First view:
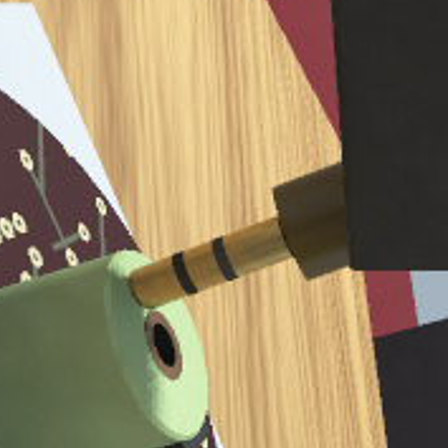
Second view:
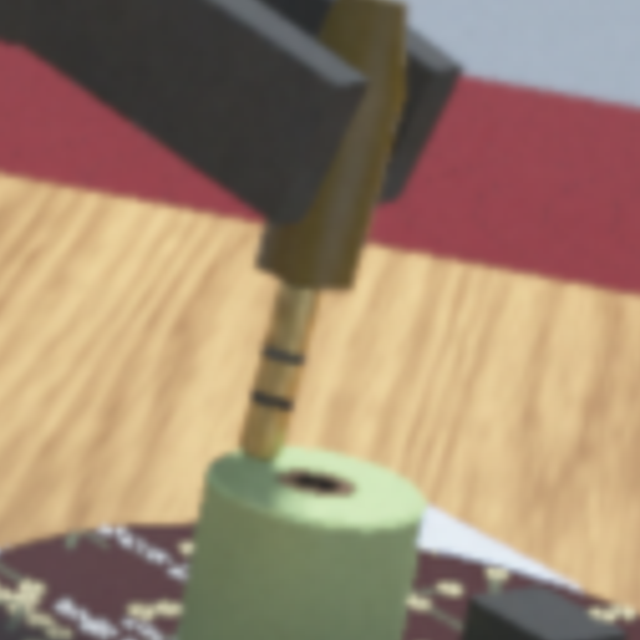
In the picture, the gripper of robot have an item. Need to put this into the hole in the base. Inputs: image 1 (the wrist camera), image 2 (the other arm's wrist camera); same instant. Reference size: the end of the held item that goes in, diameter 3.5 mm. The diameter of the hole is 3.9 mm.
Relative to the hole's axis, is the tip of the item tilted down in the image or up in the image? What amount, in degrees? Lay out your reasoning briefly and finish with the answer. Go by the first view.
Tip at (135, 292)
10 mm back along its center line: (246, 251)
If it were straight, that would be at (245, 259)
The difference has a component of 8.3 px up in the image
At about 12.85 px/mm, that's 8.3 / 12.85 = 0.6 mm
Its back end leans asin(0.6 / 10) = 3° that way, so its tip points down in the image
Answer: Down, 3°
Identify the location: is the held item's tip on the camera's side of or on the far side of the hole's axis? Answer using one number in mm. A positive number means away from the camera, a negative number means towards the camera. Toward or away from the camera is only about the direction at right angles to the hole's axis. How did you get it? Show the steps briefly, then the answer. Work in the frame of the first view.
The first view: tip at (135, 292), hole at (163, 345)
The second view: tip at (257, 457), hole at (316, 483)
Let g be the gap along the axis, d the offset away from the first view's camera, and s the offset downward in the first view
s ≈ -4.8 mm
In the first view it looks -0.8 mm out along the axis: 0.91 g + 0.41 d + 0.01 s = -0.8
In the second view it looks -4.8 mm across the axis (right is positive): 0.84 d + 0.54 s = -4.8
Solving: g = 0.4 mm, d = -2.6 mm
Answer: -2.6
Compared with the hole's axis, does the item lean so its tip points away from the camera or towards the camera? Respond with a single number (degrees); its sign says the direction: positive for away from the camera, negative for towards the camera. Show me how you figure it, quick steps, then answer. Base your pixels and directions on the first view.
If it were straight, the item would be seen about 65° from end-on
It's seen about 73° from end-on
Its back end leans 73 - 65 = 8° away from the camera, so its tip points towards the camera
Answer: -8
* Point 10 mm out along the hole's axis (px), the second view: (339, 356)
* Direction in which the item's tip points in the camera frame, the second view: [-0.23, 0.93, 0.27]
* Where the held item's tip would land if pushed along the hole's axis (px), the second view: (256, 461)
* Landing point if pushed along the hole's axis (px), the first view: (132, 293)
